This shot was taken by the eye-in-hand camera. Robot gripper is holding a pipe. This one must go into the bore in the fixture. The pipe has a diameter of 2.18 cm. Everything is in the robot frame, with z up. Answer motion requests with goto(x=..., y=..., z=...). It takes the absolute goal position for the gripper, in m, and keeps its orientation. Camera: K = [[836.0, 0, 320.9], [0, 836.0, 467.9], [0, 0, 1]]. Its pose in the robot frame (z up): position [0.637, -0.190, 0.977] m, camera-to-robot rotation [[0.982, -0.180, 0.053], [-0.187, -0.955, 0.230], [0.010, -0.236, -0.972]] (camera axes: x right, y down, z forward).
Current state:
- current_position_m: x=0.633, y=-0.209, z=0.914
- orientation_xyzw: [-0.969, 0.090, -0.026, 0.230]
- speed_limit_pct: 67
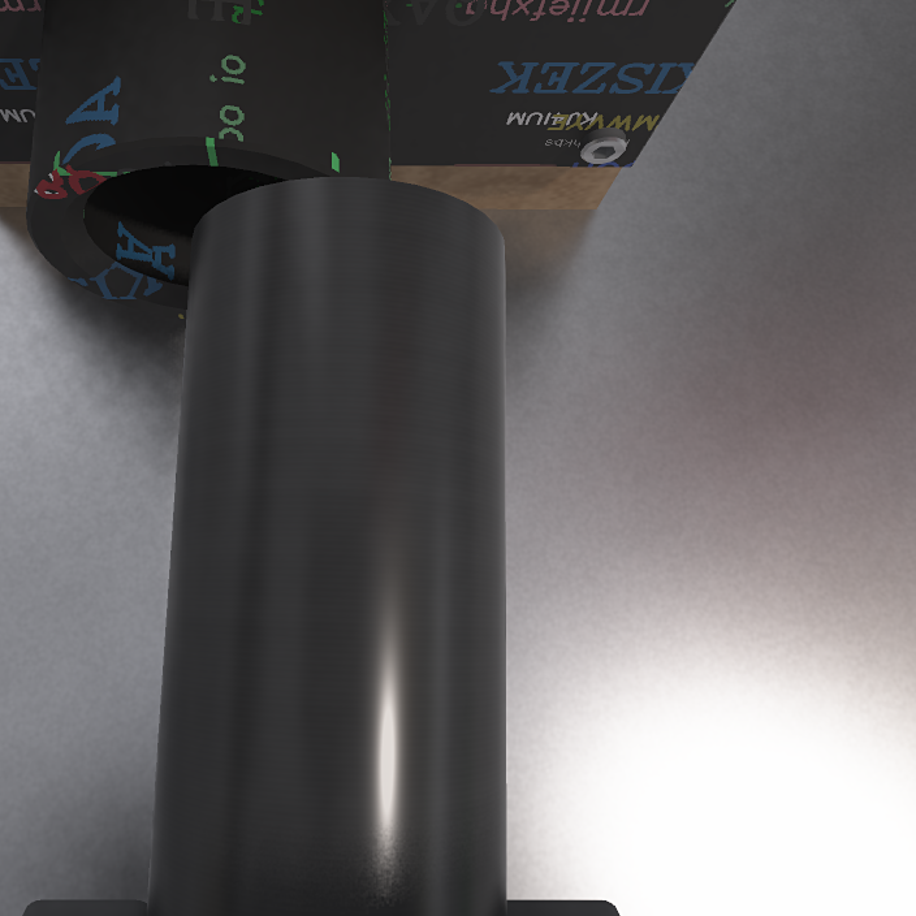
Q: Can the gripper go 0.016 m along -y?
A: goto(x=0.633, y=-0.225, z=0.914)
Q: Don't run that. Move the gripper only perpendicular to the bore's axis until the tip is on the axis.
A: goto(x=0.622, y=-0.207, z=0.902)
